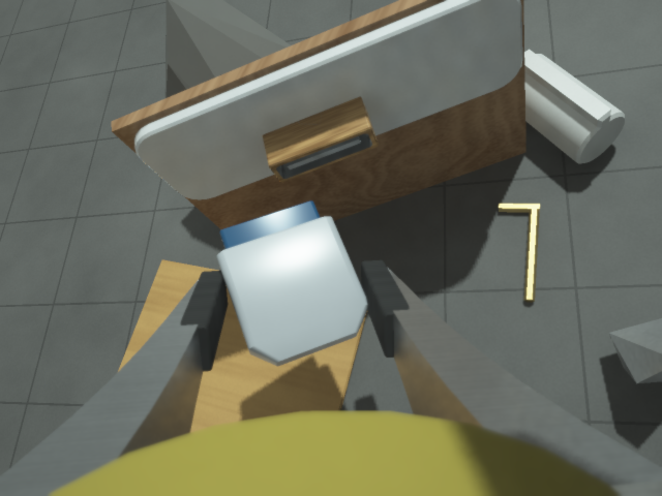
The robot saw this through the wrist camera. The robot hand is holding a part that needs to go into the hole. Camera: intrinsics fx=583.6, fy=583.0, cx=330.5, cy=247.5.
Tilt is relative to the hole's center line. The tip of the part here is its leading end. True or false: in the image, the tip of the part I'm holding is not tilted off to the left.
False
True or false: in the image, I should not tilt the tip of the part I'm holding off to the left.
True
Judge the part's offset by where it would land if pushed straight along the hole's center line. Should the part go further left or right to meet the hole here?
right
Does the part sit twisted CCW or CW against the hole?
It sits twisted 20° CW.
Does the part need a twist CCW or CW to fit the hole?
It needs a 20° twist CCW.
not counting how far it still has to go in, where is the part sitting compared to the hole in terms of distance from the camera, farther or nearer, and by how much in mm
farther, 5.7 mm
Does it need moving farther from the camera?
No.
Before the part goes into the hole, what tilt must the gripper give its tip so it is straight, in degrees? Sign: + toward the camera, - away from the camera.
-8°
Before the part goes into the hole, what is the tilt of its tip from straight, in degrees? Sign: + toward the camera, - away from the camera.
+8°
